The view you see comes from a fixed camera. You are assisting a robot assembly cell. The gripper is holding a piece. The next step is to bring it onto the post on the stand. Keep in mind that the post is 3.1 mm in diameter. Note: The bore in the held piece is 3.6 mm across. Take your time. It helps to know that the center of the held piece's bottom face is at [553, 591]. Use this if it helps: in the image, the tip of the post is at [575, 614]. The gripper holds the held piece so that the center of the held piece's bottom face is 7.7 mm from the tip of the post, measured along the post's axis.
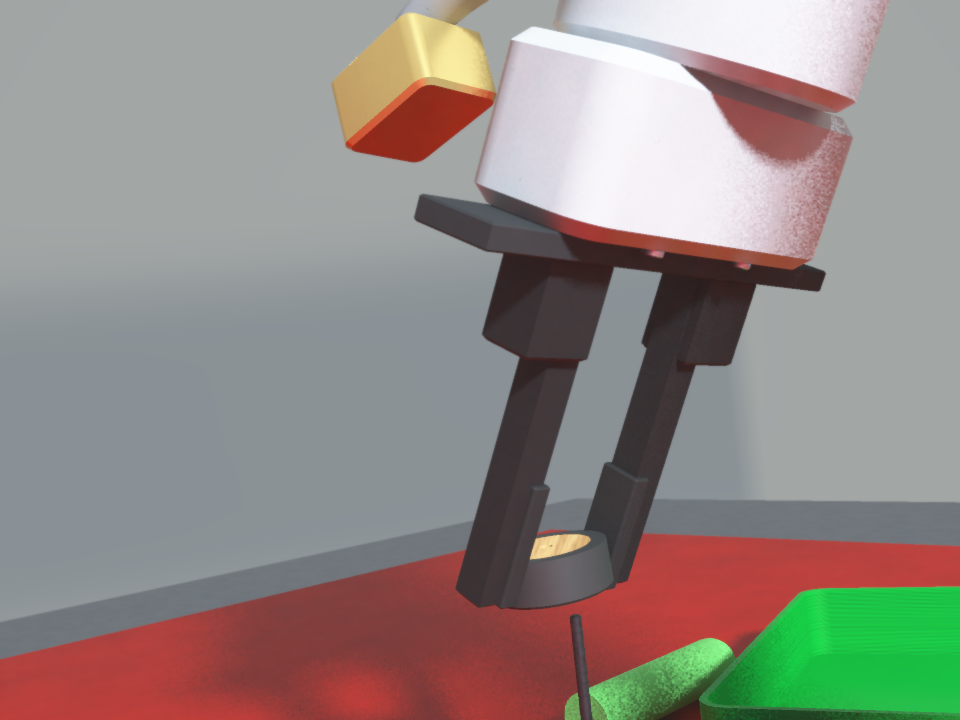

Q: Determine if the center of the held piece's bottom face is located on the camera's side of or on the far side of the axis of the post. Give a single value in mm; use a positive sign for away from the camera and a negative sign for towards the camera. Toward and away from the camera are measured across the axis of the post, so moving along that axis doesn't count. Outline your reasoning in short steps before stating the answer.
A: Bottom at [553, 591], post at [575, 614]
Gap along the axis ≈ 7.7 mm
Pushed straight on, it lands at [557, 620]
Its miss has a component of 4.1 px towards the camera
Scale that way ≈ 0.82 px/mm
Offset = 4.1 / 0.82 = 5.0 mm
Answer: -5.0

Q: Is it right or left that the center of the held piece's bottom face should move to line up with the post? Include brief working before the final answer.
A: Bottom at [553, 591], post at [575, 614]
Gap along the axis ≈ 7.7 mm
Pushed straight on, it lands at [557, 620]
Its miss has a component of 18.7 px left
Scale that way ≈ 3.83 px/mm
Offset = 18.7 / 3.83 = 4.9 mm
Answer: Right

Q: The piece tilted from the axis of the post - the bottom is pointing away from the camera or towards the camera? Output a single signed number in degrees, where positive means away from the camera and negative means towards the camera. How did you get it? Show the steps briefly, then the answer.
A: If it were straight, the piece would be seen about 79° from end-on
It's seen about 75° from end-on
Its top leans 79 - 75 = 4° towards the camera, so its bottom points away from the camera
Answer: 4

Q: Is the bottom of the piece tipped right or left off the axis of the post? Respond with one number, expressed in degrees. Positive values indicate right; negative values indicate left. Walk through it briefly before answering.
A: Bottom at [553, 591]
10 mm back along its center line: [546, 553]
If it were straight, that would be at [549, 552]
The difference has a component of 2.7 px left
At about 3.86 px/mm, that's 2.7 / 3.86 = 0.7 mm
Its top leans asin(0.7 / 10) = 4° that way, so its bottom points right
Answer: 4

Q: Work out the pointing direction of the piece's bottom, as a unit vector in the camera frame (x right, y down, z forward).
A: [0.18, 0.98, 0.05]

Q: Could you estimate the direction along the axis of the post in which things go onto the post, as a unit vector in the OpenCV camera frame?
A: [0.11, 0.99, -0.02]

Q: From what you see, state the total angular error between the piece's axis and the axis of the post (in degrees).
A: 6
